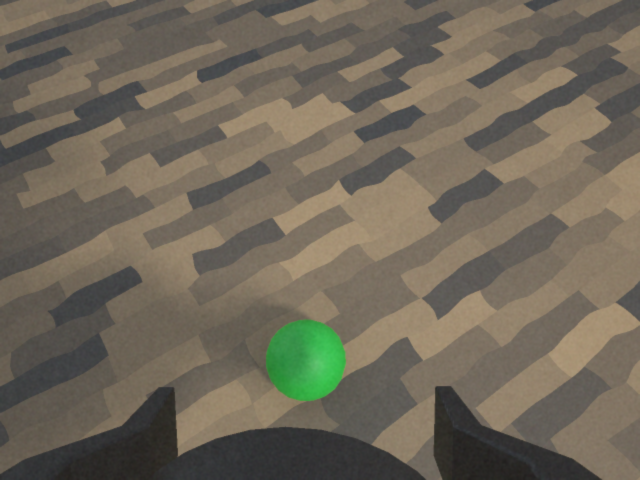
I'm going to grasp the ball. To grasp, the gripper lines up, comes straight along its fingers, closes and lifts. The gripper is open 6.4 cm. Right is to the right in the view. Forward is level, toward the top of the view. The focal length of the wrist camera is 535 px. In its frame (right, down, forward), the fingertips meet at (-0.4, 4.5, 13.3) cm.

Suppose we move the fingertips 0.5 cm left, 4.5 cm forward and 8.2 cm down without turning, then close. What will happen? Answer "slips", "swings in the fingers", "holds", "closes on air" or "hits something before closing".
slips

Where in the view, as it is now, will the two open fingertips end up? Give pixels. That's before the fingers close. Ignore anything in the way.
(227, 376) and (379, 376)
